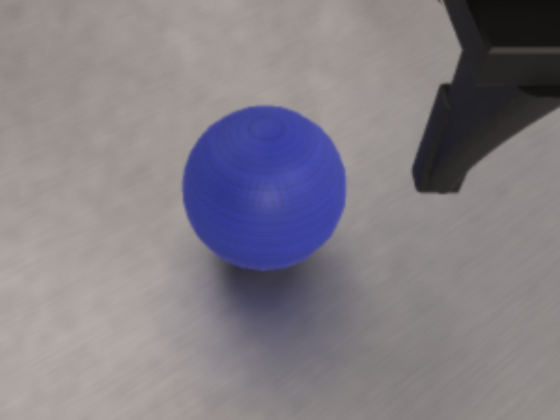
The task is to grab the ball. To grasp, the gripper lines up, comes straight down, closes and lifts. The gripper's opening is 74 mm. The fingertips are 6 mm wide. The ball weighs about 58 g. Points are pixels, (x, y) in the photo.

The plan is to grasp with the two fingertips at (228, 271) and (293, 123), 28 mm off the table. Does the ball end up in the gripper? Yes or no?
Yes
